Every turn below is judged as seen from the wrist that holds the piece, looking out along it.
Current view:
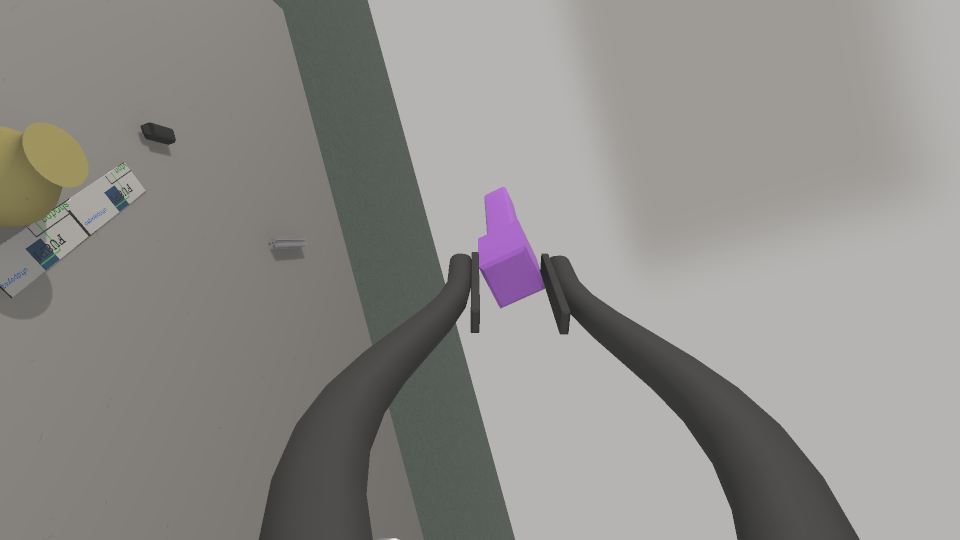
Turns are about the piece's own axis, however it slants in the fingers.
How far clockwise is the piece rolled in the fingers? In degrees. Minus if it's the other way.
-28
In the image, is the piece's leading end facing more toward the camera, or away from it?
Away
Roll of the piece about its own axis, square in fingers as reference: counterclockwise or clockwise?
Counterclockwise
